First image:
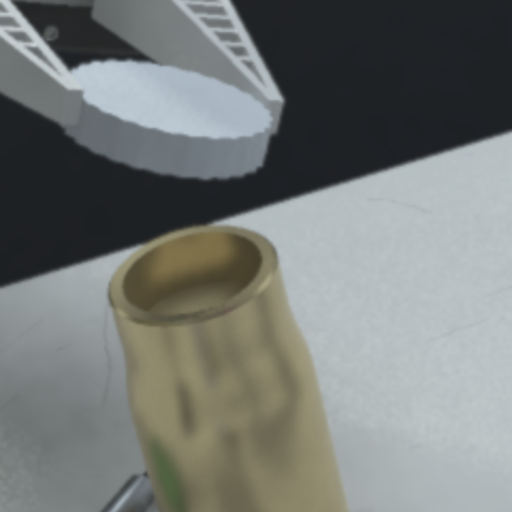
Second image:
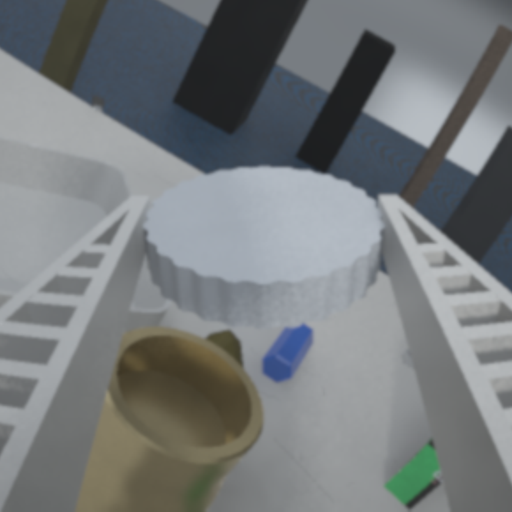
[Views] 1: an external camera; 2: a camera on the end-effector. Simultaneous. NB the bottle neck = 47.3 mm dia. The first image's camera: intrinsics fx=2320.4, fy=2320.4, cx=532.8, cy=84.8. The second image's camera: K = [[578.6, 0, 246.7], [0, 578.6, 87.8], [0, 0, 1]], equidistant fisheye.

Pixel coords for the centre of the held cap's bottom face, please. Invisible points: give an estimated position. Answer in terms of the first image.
(162, 137)

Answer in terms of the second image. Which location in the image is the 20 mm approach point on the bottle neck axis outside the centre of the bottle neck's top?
(217, 340)

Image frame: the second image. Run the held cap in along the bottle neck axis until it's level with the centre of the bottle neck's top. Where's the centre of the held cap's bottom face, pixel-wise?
(188, 376)

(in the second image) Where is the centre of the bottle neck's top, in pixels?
(186, 388)

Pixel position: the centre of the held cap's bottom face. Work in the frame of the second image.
(264, 255)

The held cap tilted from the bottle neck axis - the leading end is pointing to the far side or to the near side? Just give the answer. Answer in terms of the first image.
Near side

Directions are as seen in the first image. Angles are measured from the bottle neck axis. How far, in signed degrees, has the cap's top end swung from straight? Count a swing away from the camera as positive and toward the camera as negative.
+8°

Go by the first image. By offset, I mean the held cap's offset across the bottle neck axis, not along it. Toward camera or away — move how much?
4.5 mm away from the camera.

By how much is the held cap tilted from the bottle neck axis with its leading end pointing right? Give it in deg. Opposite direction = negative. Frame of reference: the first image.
-26

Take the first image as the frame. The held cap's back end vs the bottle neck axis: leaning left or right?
Right

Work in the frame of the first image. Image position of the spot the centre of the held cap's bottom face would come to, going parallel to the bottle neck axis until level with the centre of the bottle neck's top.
(199, 279)

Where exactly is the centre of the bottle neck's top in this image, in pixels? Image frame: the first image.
(192, 272)

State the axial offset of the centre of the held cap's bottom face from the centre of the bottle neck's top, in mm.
45.5 mm

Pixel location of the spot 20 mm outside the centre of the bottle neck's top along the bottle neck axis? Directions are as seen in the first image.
(176, 211)

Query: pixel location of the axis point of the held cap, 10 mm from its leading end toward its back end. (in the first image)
(170, 102)
